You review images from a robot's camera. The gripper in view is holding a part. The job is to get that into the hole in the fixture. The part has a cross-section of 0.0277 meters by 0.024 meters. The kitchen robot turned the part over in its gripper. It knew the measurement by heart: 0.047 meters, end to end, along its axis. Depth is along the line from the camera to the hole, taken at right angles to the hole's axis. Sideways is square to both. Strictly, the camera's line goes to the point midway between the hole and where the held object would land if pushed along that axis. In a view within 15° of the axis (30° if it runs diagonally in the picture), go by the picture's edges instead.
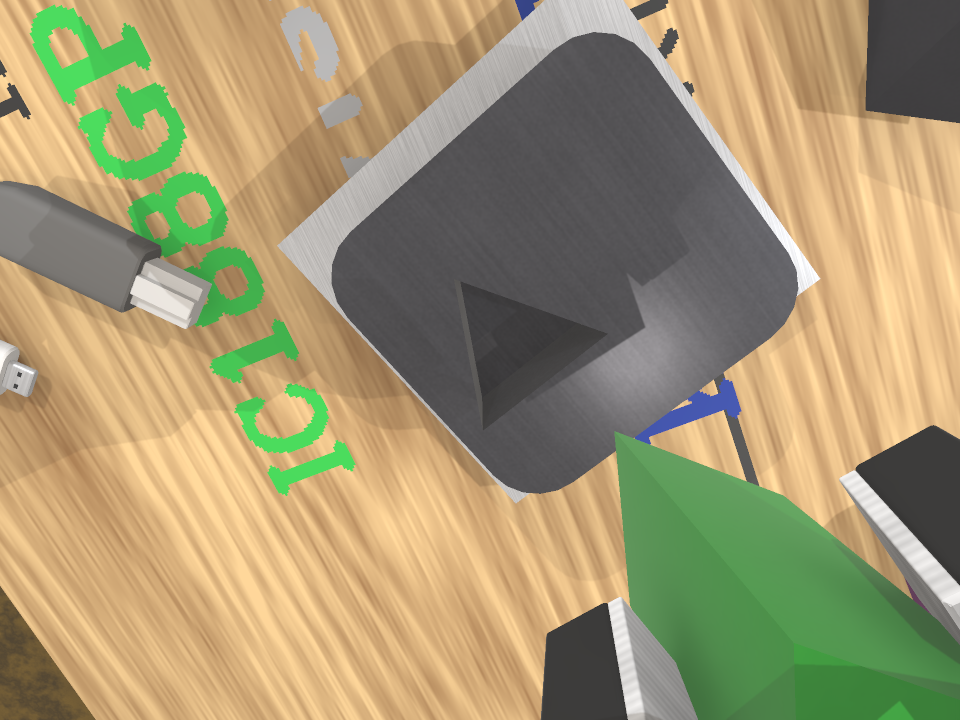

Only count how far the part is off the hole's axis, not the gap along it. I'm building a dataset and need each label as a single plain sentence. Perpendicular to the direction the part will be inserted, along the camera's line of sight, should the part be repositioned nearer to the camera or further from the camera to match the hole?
It should be repositioned nearer to the camera.

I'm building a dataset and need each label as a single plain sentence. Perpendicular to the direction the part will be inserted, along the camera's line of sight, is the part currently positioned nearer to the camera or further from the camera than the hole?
It is positioned further from the camera.

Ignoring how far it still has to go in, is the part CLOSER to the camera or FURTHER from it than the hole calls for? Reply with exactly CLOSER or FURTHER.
FURTHER

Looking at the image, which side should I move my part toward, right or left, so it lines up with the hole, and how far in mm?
Left, 15.5 mm

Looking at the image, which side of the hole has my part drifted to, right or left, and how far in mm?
Right, 15.5 mm

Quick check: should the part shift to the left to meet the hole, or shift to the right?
It should shift to the left.

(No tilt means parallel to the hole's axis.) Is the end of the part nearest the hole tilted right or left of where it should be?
left

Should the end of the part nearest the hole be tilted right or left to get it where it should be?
right

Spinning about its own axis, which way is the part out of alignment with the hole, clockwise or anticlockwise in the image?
It's out clockwise.

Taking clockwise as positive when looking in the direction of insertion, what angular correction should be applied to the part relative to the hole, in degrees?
-3°

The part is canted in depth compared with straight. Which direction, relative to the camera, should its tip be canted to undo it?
Toward the camera
